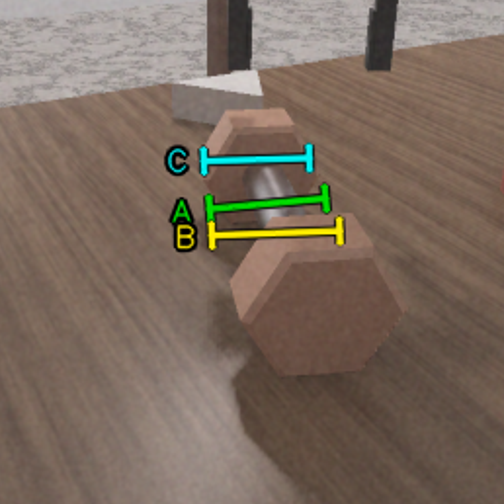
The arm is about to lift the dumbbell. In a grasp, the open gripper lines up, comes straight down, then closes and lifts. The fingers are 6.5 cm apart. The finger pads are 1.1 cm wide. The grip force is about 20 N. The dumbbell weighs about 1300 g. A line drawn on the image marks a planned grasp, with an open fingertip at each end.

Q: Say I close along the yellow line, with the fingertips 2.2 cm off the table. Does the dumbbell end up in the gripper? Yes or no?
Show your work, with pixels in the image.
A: Open fingertips: (211, 235) and (339, 230)
Way in: clear.
The fingers overlap it by 2.0 cm from their tips.
Width at the pads: 2.4 cm
Once gripped, the pads press on it head-on.
Weight: about 1300 g
Center of mass: (282, 219), 0.0 cm horizontally from the middle of where it's gripped
The pads can hold that.
Answer: Yes
